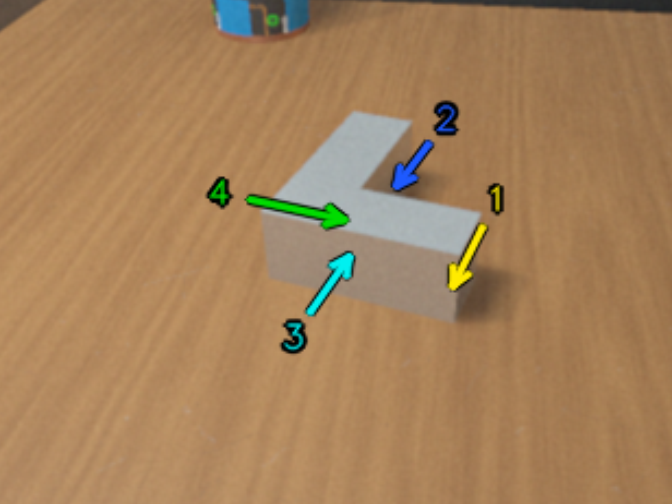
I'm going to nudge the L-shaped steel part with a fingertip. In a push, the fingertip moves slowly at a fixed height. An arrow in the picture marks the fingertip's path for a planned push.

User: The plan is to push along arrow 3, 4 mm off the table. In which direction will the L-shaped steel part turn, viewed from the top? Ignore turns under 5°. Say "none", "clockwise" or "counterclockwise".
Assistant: none
